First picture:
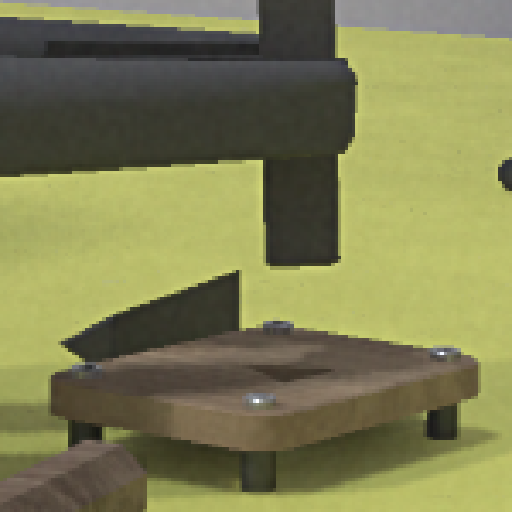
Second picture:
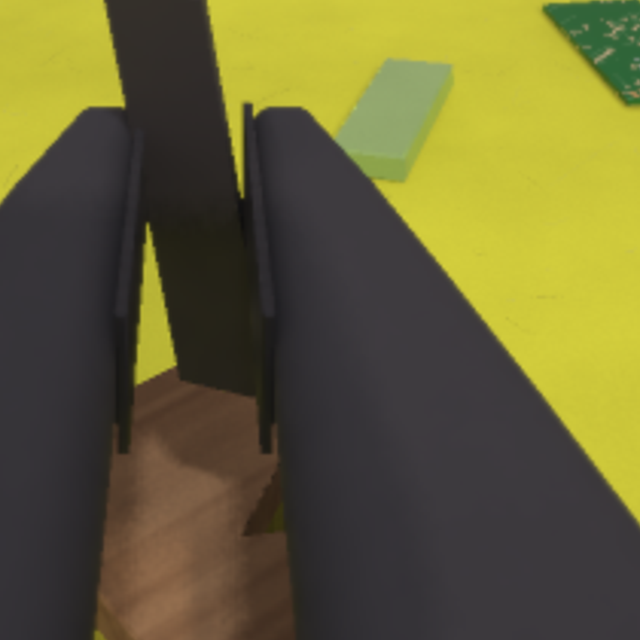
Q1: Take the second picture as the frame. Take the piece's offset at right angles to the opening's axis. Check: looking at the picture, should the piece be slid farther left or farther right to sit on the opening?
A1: Farther right
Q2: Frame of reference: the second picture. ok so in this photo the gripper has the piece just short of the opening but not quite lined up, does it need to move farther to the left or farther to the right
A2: farther to the right
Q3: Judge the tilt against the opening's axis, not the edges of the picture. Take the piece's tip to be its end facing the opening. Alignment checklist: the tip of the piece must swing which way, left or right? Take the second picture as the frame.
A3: left
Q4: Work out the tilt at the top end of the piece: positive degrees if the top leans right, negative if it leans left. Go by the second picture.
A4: -6°
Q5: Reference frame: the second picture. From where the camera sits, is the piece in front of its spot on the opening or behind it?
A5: behind
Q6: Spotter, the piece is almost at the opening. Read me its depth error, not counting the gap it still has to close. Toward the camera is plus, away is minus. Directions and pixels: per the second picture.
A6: -2.5 mm
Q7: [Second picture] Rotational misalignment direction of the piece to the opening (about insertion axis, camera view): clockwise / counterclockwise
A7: clockwise
